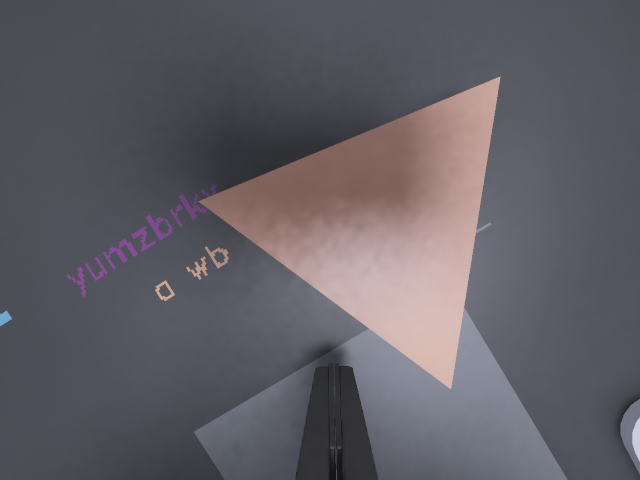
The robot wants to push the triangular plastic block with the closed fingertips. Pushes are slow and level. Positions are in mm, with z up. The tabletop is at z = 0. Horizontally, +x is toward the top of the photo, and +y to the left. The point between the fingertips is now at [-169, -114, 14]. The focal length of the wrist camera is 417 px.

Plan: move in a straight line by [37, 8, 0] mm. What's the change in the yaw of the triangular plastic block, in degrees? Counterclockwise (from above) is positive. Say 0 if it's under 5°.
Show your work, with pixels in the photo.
The push goes from [334, 379] to [305, 245].
In the photo, it goes mostly up.
The center of mass is at [375, 223].
The push's line passes left of the center of mass.
Pushing up, left of the center of mass, turns it clockwise.
Answer: -19
